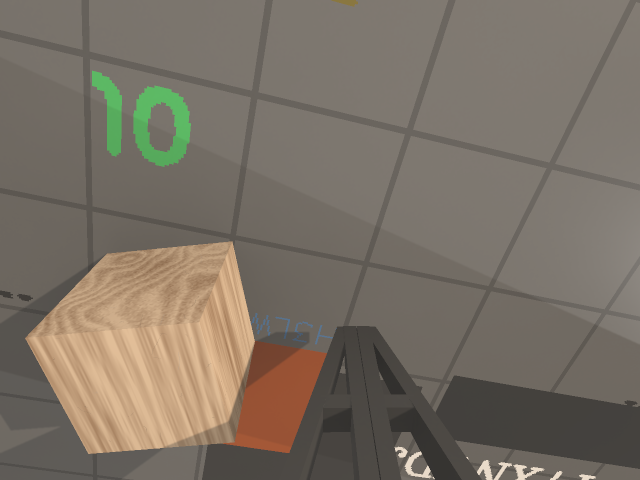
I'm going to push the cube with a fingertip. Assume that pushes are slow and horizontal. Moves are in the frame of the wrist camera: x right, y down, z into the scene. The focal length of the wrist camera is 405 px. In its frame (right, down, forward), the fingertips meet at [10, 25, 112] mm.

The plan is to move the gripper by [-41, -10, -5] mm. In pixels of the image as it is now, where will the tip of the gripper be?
[199, 299]

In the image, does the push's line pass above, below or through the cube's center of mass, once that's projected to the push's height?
Above it

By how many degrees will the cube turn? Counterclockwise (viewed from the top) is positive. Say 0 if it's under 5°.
22

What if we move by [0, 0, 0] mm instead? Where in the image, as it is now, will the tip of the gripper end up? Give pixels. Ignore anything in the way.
[355, 333]

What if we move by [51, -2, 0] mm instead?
[540, 325]
